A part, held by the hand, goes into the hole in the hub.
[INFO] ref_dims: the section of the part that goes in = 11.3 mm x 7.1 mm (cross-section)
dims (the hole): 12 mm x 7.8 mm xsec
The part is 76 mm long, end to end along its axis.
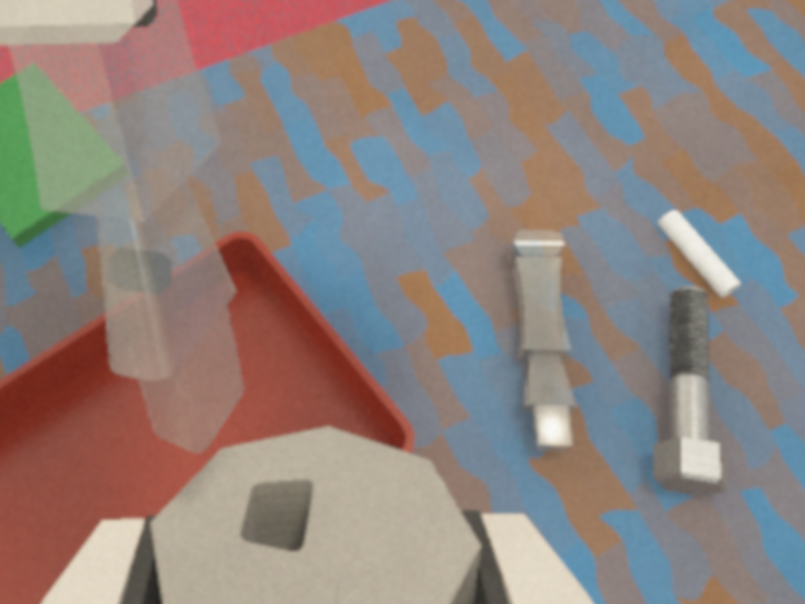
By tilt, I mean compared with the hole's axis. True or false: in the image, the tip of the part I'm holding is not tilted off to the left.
True

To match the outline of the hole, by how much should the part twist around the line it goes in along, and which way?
Anticlockwise, 16°.

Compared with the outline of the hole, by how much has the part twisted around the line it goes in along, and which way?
Clockwise, 16°.

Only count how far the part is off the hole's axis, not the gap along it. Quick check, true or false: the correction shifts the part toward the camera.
True

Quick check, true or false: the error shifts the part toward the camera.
False

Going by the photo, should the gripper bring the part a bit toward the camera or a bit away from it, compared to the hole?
A bit toward the camera, 2.0 mm.

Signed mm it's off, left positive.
8.1 mm

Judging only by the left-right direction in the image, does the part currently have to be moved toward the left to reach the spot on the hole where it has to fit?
No

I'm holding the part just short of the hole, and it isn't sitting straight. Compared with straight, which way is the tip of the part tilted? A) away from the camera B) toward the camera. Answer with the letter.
A

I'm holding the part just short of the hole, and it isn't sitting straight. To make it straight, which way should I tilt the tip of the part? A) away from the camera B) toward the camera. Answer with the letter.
B

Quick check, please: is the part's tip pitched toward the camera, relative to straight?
No
